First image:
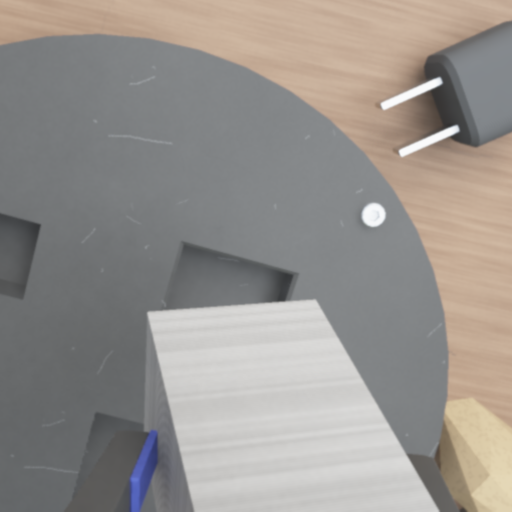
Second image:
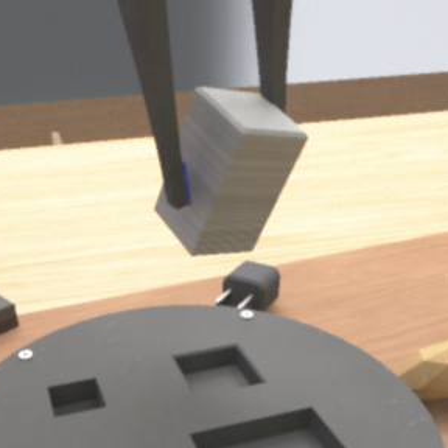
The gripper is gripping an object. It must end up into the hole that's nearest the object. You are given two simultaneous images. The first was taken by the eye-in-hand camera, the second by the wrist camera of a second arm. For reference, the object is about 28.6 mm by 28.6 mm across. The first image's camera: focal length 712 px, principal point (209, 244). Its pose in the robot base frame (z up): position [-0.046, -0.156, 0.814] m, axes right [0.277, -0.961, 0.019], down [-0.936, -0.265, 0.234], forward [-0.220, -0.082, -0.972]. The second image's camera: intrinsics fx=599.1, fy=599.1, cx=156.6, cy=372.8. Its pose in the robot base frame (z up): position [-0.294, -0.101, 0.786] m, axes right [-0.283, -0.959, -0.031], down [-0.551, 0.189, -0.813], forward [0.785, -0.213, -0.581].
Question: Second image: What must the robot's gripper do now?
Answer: Swing the object's rear end 19.8° left and 7.5° away from the camera, pivoting on its leading end. Roll it 14.2° clockwise, as seen from its rear end. Shift the object 7.4 mm right and 6.7 mm towards the camera. Then slide it straight in.
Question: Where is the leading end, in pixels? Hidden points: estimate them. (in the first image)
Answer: (225, 367)
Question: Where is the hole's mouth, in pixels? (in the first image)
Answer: (223, 313)
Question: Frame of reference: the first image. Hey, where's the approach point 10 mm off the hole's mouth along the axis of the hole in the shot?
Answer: (224, 327)
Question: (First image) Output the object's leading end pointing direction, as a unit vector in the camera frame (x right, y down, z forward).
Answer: [-0.21, -0.51, 0.83]
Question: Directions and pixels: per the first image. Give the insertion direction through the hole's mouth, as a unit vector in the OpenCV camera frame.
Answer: [-0.02, -0.23, 0.97]
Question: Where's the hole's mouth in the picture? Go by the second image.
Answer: (217, 368)
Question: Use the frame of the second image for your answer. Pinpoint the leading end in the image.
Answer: (201, 233)
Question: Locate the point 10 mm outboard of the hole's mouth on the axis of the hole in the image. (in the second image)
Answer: (218, 348)
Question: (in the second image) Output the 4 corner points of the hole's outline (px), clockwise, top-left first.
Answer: (173, 356), (236, 344), (264, 381), (196, 395)
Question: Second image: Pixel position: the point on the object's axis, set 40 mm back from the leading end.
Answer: (243, 132)
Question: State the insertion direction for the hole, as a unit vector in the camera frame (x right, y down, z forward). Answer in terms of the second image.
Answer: [0.03, 0.81, 0.58]
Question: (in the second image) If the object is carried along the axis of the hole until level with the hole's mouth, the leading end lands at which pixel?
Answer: (200, 359)
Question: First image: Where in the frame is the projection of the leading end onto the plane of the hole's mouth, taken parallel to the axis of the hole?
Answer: (216, 277)
